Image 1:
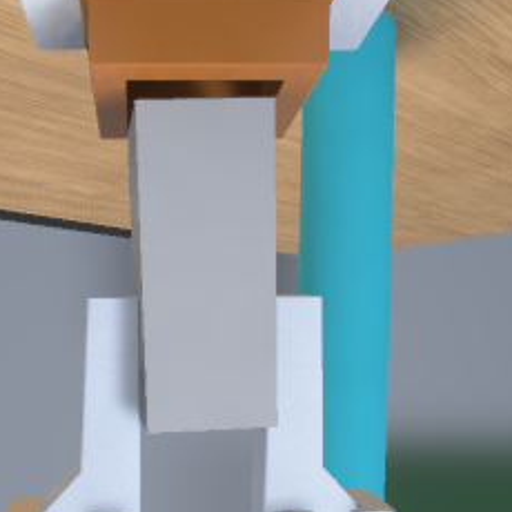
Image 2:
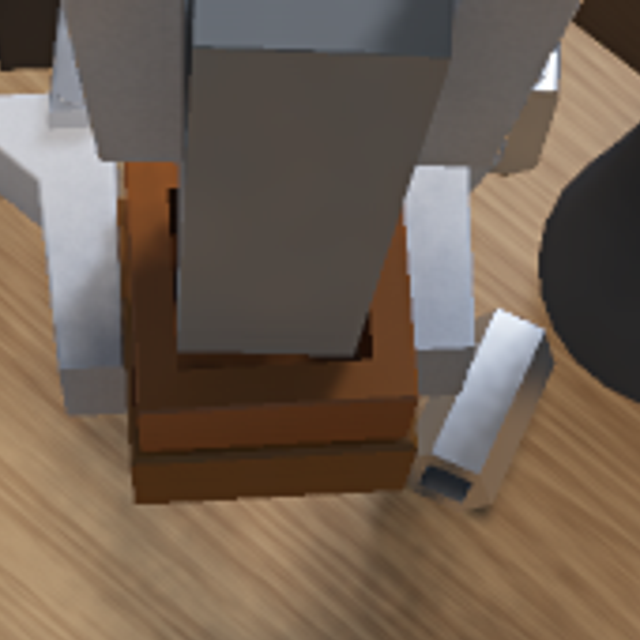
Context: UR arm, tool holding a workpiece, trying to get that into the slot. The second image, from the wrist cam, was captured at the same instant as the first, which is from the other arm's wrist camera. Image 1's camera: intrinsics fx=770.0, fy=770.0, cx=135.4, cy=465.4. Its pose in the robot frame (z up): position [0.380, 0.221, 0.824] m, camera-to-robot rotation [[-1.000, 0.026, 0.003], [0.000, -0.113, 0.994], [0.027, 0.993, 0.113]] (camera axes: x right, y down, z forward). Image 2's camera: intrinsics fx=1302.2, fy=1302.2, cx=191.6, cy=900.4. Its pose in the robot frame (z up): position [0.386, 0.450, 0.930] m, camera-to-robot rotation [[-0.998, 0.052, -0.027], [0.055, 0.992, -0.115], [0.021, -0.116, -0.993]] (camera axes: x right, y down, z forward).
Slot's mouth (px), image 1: (198, 107)
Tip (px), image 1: (195, 117)
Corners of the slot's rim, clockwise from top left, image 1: (125, 80), (284, 80), (259, 130), (127, 130)
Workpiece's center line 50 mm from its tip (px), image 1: (202, 416)
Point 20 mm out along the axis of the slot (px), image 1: (197, 231)
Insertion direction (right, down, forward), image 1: [0.00, -0.99, -0.11]
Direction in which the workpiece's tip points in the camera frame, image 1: [-0.04, -0.99, -0.16]
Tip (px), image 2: (265, 268)
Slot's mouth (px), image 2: (269, 273)
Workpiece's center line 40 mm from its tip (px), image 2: (306, 28)
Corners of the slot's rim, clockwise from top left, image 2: (167, 188), (359, 177), (373, 359), (177, 370)
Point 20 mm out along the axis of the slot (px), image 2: (279, 163)
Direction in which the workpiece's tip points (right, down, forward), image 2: [-0.04, 0.07, 1.00]
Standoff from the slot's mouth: 1.5 mm
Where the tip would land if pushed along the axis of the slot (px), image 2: (265, 276)
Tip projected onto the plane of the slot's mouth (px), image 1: (195, 108)

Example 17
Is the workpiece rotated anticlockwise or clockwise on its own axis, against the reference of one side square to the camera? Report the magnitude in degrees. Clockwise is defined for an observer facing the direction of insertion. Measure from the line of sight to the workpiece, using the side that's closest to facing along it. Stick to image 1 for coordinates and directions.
Clockwise, 9 degrees

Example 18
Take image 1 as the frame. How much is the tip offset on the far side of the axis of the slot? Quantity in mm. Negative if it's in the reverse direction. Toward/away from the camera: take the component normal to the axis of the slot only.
0.3

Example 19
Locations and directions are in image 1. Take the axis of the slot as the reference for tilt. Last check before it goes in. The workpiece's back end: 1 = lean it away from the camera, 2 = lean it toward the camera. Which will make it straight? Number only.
2

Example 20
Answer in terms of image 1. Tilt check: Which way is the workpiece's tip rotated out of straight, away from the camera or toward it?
The tip is rotated 3° toward the camera.

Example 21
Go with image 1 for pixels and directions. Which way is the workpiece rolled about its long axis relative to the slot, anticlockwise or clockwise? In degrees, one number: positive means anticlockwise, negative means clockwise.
-4

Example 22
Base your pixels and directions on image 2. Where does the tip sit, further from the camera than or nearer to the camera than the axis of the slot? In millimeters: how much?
Nearer, 0.4 mm
